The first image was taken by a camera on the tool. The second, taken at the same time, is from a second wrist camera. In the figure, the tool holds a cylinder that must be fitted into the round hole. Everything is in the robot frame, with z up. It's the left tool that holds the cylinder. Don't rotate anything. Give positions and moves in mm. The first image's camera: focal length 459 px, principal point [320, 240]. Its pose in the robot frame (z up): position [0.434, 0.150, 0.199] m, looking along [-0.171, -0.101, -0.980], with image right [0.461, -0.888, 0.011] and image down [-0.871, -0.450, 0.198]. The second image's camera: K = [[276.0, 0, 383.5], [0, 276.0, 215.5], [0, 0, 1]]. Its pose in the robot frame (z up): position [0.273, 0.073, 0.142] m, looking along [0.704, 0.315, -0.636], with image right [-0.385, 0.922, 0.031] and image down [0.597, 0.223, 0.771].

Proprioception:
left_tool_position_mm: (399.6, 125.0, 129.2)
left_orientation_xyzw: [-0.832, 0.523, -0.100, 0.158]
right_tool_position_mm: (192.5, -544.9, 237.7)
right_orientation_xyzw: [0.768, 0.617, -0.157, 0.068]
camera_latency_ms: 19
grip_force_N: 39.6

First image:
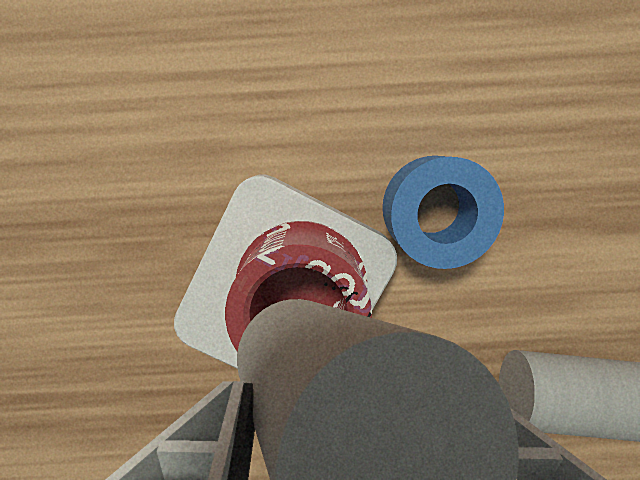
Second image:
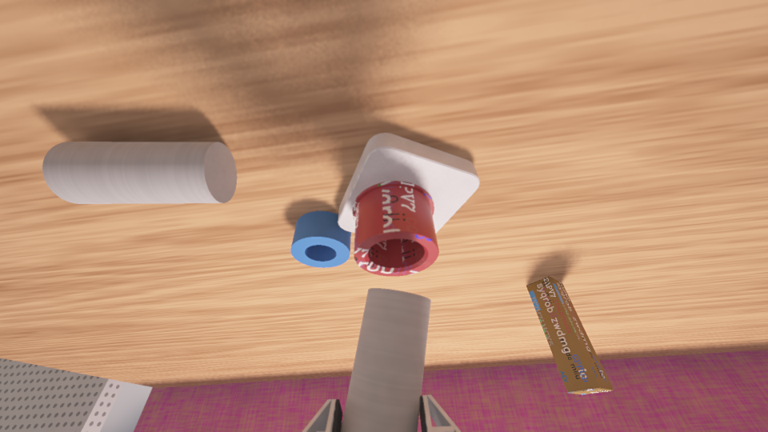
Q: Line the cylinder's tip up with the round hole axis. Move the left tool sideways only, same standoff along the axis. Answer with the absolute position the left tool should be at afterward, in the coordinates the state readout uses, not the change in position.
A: (401.8, 126.1, 129.2)
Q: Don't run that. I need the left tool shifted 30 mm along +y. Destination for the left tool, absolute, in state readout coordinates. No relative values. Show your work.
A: Now at (399.6, 125.0, 129.2)
Move by (0.0, 30.0, 0.0)
x: 399.6 + 0.0 = 399.6
y: 125.0 + 30.0 = 155.0
z: 129.2 + 0.0 = 129.2
Final answer: (399.6, 155.0, 129.2)
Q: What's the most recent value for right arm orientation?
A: [0.768, 0.617, -0.157, 0.068]
